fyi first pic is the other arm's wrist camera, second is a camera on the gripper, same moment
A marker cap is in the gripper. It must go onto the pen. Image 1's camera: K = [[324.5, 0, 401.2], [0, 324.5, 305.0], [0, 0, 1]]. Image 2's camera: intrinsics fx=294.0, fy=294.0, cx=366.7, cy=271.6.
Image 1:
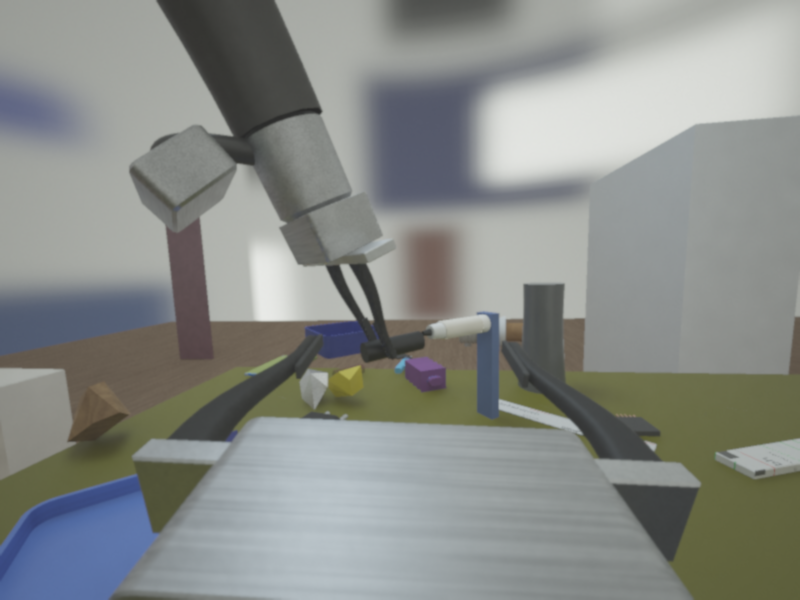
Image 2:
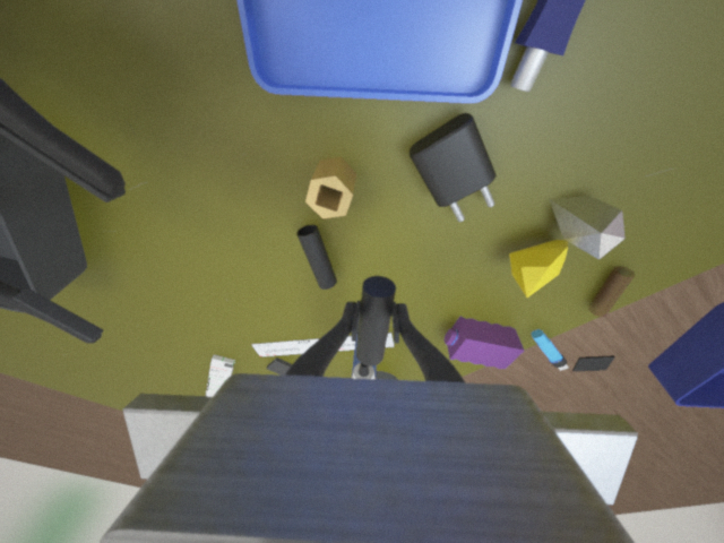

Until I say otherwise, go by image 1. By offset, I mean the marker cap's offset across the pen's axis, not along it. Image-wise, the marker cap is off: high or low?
Low

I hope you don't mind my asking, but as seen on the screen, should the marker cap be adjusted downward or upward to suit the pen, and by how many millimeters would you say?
Upward, 4.9 mm

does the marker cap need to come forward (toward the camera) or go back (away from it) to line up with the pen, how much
forward, 4.3 mm

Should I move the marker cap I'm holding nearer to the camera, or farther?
I should move it nearer.

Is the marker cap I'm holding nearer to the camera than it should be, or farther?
It's farther than it should be.

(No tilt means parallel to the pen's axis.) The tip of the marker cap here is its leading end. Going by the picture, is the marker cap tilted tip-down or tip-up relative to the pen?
tip-up

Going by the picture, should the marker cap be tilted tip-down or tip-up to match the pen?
tip-down

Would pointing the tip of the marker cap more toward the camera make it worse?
Yes
